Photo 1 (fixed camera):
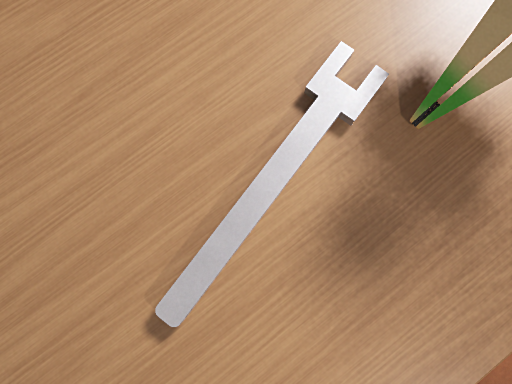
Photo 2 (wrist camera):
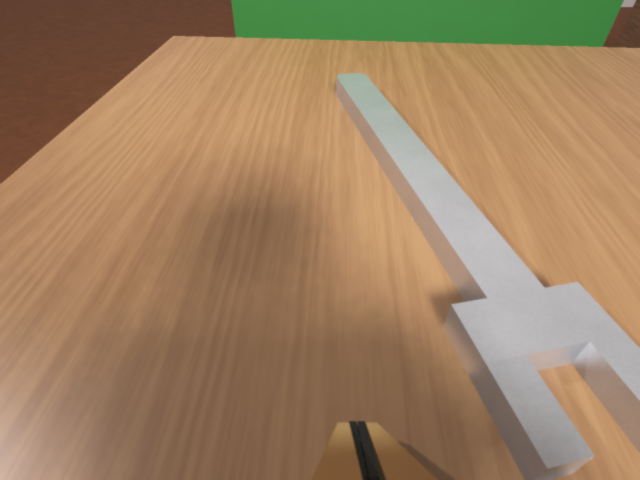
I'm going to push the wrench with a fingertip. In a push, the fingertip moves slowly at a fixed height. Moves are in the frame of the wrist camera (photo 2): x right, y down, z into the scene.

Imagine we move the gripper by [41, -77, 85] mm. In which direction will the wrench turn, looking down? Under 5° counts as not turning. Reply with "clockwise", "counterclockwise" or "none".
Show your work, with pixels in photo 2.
The push goes from [356, 435] to [428, 178].
In photo 2, it goes mostly up.
The center of mass is at [429, 192].
The push's line passes through the center of mass.
Pushing up, through the center of mass, slides it with almost no turn.
Answer: none
